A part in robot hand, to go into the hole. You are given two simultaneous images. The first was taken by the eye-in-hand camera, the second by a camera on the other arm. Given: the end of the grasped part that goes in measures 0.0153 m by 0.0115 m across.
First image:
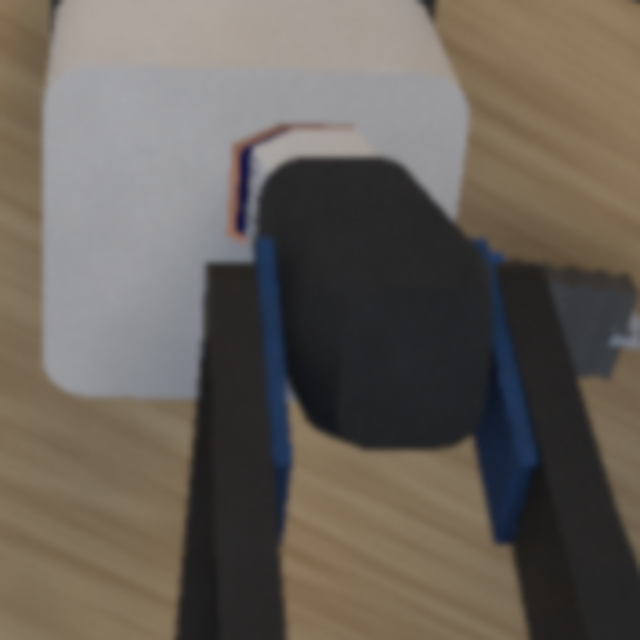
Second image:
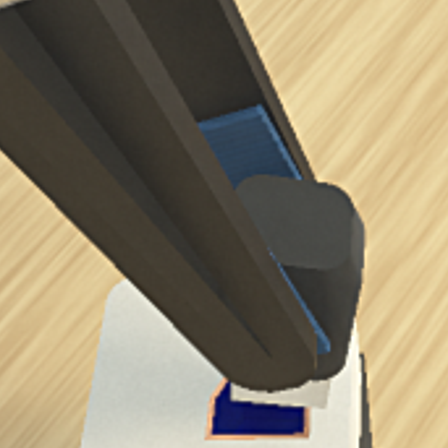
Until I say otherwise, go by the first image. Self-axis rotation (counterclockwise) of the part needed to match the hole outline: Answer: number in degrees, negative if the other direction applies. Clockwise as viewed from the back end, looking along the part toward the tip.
2
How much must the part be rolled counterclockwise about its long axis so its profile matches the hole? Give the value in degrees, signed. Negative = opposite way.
2
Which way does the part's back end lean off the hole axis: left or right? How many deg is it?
9° right
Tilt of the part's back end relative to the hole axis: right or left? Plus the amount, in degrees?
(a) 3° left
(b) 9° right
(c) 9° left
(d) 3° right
b
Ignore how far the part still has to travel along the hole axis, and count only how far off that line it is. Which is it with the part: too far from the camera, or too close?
Too close to the camera, 5.0 mm.
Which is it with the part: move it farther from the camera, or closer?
Move it farther from the camera, 5.0 mm.
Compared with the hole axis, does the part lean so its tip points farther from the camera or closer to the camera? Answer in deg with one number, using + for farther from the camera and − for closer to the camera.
8
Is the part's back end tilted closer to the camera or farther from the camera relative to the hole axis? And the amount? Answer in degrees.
8° closer
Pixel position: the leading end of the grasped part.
(299, 194)
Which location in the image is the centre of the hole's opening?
(288, 191)
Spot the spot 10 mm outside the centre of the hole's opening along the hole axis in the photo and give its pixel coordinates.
(296, 236)
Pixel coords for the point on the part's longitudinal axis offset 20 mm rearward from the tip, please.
(346, 265)
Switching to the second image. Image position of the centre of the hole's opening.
(259, 404)
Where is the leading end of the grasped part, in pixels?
(282, 373)
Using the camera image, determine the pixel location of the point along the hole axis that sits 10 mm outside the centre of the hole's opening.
(250, 372)
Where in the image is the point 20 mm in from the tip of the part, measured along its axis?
(286, 312)
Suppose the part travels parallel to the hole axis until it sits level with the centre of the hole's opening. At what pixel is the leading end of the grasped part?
(289, 404)
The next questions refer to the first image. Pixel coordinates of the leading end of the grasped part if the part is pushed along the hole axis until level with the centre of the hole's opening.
(291, 153)
